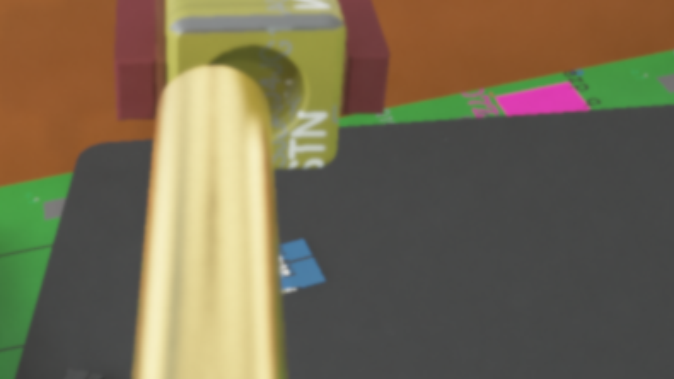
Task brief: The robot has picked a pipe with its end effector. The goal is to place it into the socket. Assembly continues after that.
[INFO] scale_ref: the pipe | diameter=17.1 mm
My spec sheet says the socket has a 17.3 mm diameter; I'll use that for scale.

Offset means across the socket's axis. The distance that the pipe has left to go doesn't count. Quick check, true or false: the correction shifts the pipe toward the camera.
False

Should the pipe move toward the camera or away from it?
away

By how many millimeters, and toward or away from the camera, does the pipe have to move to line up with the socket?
2.3 mm away from the camera.

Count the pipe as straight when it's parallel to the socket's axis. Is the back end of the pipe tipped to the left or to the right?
left

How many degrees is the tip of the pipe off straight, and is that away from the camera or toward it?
3°, away from the camera

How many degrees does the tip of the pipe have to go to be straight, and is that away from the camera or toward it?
3°, toward the camera

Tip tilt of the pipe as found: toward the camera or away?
As found, the tip is tilted 3° away from the camera.

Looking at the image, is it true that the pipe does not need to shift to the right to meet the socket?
No

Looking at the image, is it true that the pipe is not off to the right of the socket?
Yes
